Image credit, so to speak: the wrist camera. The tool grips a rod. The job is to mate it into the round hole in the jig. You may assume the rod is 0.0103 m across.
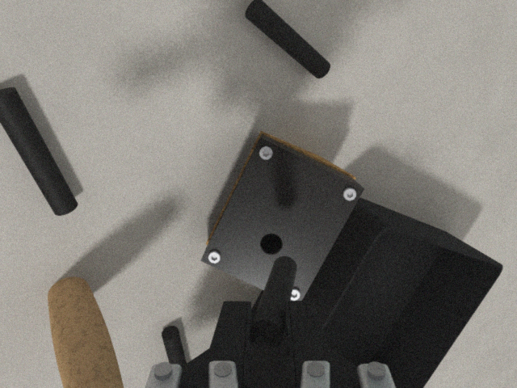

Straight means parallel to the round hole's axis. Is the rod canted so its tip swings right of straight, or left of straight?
Right
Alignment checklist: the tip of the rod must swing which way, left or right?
left
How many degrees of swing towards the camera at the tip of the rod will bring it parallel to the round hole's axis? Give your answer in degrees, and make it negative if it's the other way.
1
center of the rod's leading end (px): [285, 267]
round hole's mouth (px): [271, 244]
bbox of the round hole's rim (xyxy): [260, 234, 281, 254]
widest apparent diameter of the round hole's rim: 21 px
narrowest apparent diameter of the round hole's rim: 20 px
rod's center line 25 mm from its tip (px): [277, 293]
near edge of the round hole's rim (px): [270, 234]
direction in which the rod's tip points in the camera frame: [0.18, -0.20, 0.96]
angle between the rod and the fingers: 14°
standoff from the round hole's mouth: 32.0 mm
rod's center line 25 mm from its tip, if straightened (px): [287, 294]
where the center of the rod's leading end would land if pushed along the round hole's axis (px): [282, 242]
